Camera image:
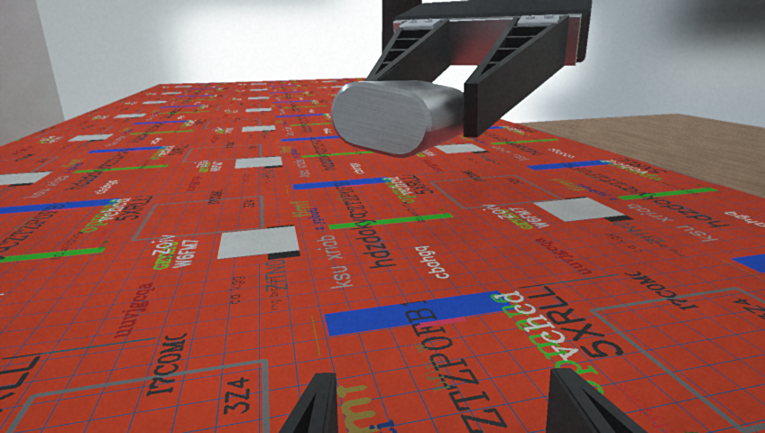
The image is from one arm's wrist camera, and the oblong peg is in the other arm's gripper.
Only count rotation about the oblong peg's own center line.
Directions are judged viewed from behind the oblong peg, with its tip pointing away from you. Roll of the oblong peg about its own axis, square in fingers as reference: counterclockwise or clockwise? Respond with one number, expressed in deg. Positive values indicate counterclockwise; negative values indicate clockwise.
9.4
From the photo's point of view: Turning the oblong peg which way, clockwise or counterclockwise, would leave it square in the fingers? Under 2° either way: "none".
Counterclockwise
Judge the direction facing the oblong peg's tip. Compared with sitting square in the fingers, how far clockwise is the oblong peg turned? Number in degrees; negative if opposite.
9.4
